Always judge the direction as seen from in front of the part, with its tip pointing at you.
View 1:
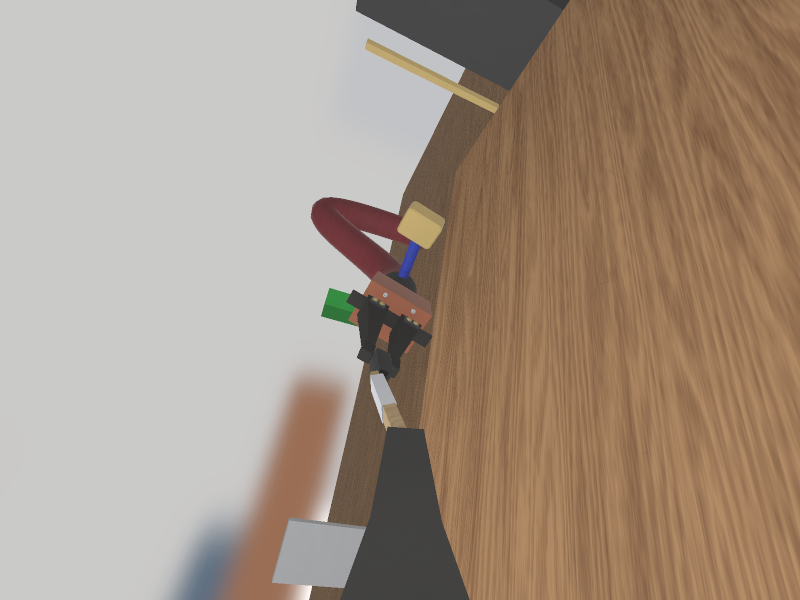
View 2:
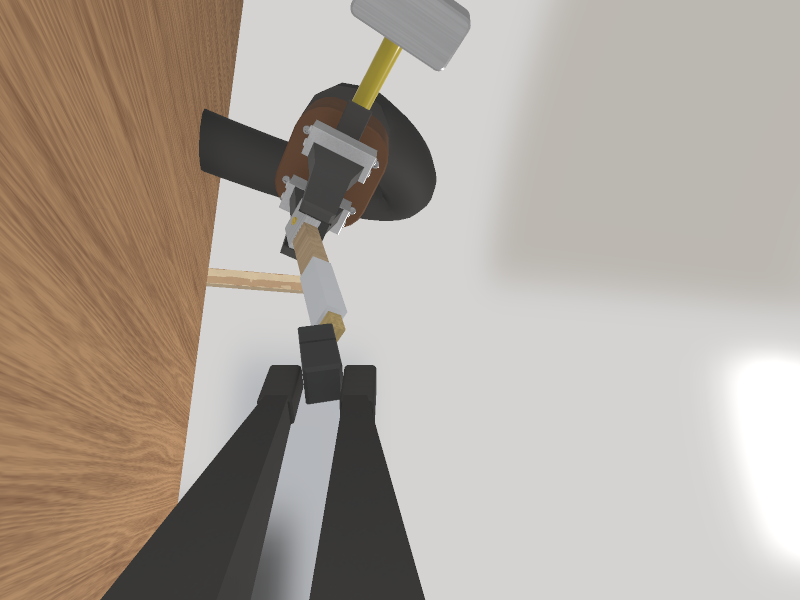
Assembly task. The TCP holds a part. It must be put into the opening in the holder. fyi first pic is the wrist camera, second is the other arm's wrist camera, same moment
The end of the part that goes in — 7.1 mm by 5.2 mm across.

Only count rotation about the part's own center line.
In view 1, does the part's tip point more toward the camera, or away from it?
away
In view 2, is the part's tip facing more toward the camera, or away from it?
toward
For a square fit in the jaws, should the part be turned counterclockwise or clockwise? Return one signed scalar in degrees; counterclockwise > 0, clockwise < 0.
6.2
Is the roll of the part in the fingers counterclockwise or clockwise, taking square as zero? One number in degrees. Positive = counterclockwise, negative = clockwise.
-6.2
